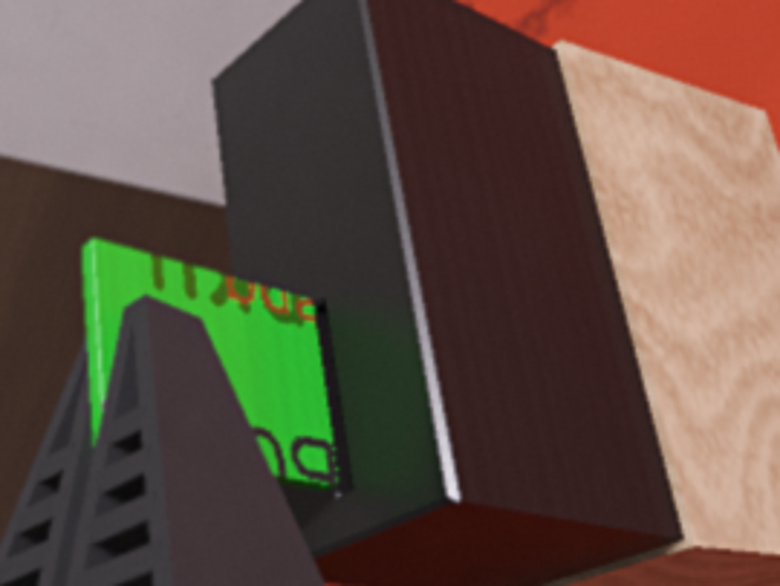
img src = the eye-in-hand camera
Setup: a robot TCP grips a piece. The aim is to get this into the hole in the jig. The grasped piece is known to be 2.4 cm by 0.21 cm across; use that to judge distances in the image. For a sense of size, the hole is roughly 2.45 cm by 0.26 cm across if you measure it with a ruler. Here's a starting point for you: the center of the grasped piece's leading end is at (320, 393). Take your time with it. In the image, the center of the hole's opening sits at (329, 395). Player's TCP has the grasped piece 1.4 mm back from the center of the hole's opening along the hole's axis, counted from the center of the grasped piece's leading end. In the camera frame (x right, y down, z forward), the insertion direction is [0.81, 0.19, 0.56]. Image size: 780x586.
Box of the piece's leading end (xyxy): [301, 300, 339, 491]
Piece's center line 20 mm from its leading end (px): (184, 362)
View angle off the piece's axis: 49°
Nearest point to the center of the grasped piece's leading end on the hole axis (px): (320, 393)
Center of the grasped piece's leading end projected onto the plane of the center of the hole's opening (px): (328, 395)
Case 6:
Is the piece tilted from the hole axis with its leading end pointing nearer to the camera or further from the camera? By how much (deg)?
0°
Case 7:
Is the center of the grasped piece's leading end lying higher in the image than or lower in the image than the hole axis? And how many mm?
0.0 mm
